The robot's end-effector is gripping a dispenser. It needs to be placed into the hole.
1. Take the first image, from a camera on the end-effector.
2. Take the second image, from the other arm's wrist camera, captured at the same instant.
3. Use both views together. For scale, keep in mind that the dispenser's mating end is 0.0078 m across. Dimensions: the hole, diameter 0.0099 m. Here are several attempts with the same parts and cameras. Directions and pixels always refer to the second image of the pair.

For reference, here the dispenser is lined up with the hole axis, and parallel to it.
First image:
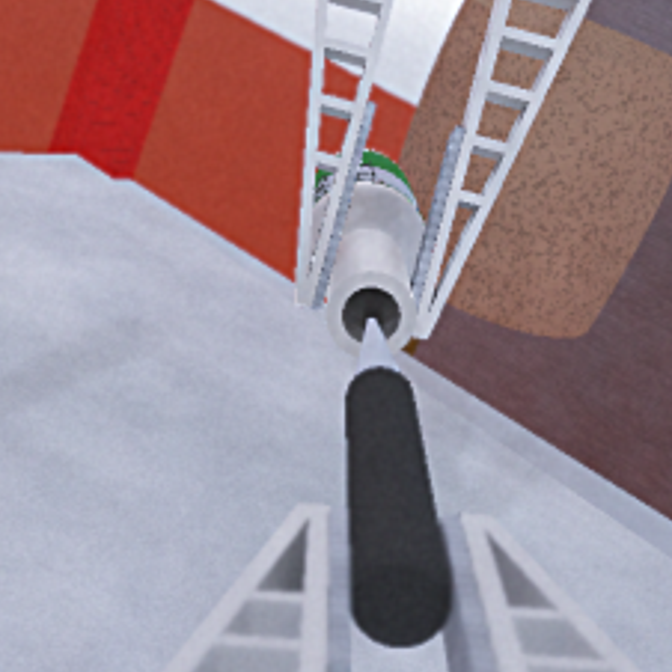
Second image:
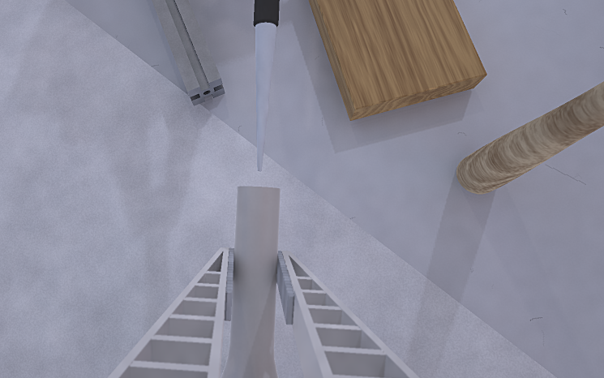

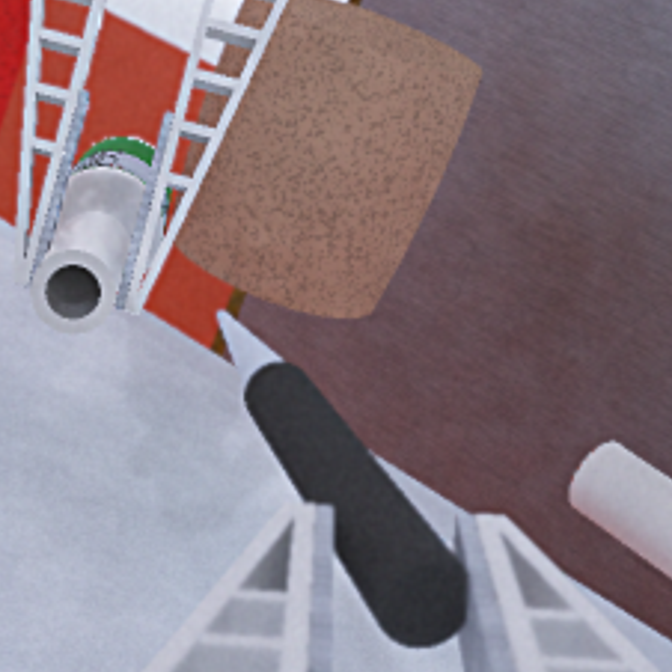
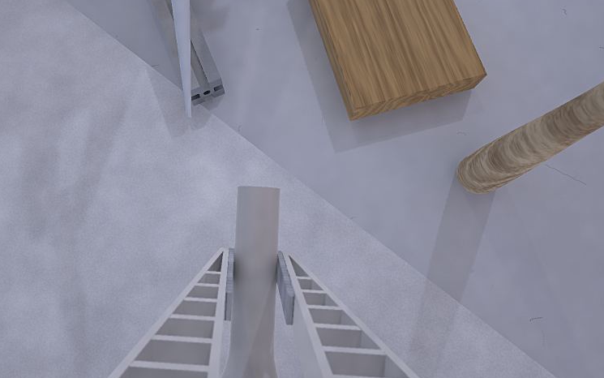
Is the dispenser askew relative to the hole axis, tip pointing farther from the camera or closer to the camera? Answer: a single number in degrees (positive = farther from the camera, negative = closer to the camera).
1
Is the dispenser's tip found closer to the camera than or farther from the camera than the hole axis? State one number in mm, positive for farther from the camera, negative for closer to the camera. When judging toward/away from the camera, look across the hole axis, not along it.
-6
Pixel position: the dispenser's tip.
(189, 117)
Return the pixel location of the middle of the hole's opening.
(258, 187)
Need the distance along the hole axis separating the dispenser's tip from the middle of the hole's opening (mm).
23 mm

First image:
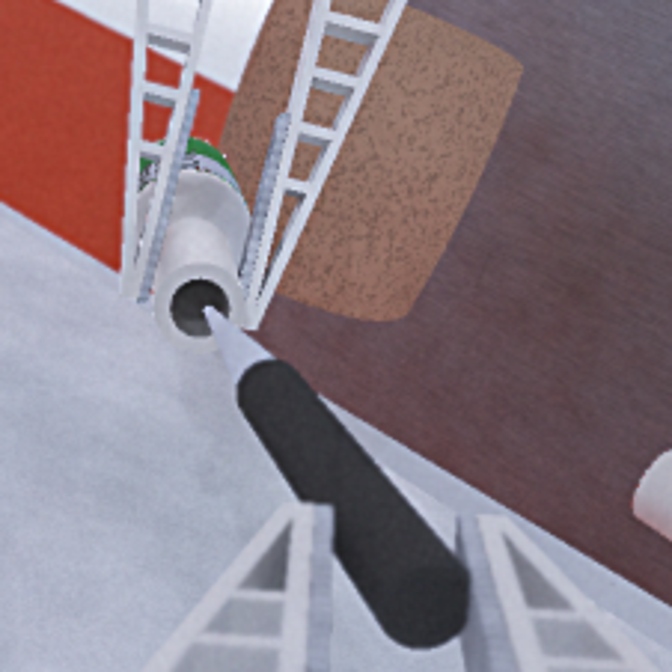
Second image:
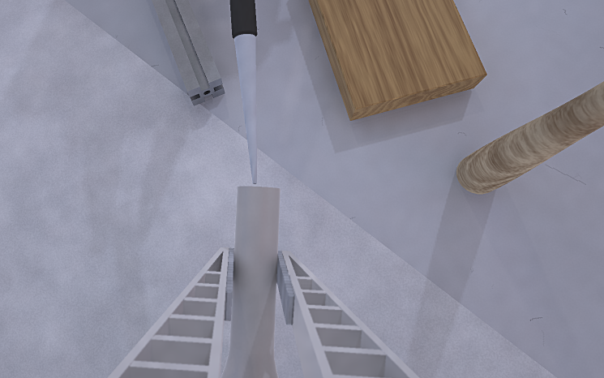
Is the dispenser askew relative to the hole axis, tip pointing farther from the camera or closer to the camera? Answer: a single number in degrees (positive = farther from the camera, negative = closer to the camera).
1
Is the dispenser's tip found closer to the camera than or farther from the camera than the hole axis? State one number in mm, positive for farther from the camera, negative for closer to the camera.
0
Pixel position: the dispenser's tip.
(254, 183)
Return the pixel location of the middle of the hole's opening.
(258, 187)
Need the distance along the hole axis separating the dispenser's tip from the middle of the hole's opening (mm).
1 mm

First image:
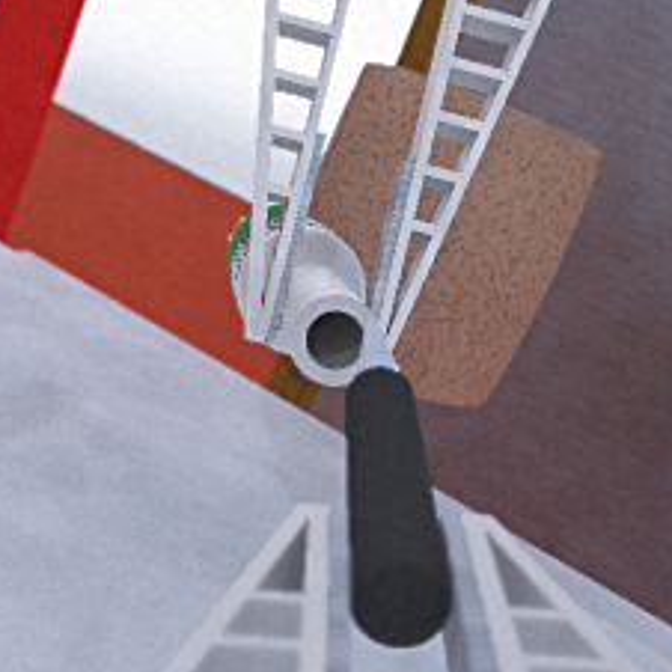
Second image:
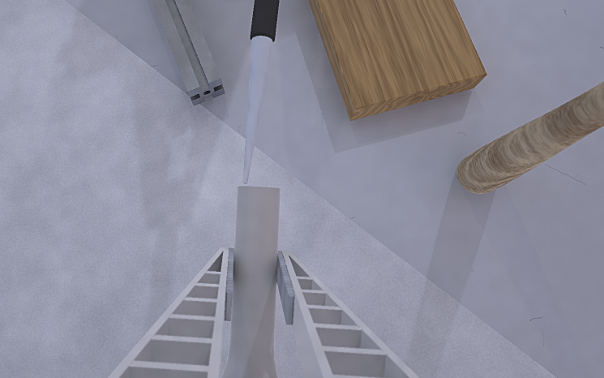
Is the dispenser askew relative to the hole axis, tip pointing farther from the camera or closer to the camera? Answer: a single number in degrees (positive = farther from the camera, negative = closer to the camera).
-5
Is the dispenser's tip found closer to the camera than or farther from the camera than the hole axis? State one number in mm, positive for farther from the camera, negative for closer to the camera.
-5
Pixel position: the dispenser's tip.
(245, 183)
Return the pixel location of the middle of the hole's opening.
(258, 187)
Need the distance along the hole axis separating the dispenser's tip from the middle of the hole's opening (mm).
1 mm
